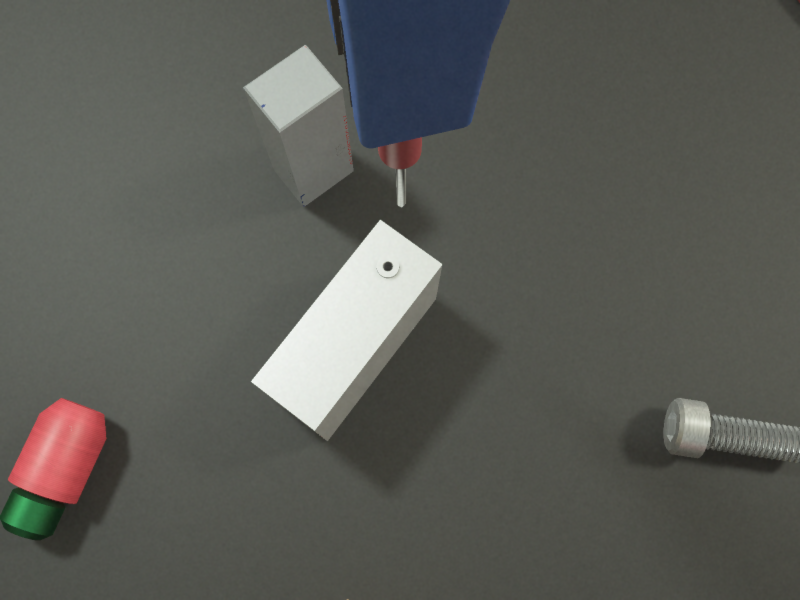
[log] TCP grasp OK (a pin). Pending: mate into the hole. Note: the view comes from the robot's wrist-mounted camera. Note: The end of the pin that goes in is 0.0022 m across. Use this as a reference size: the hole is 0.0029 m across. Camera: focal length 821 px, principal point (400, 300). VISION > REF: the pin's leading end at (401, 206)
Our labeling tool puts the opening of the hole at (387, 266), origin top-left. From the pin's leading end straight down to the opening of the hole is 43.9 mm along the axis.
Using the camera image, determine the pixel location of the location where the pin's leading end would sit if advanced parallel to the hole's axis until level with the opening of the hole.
(400, 257)
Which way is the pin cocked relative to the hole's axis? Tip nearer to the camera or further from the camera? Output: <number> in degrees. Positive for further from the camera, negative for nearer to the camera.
1
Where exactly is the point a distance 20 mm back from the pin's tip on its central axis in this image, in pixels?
(400, 177)
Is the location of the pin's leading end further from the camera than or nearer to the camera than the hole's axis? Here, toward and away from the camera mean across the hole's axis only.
further
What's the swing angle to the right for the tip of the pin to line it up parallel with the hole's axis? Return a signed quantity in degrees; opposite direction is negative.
-1
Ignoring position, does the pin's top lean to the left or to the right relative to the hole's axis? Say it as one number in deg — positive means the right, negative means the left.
-1
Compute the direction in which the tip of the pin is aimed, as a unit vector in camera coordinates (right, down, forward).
[0.01, 0.22, 0.98]
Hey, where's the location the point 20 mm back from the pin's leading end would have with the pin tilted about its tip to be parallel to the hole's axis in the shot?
(401, 175)
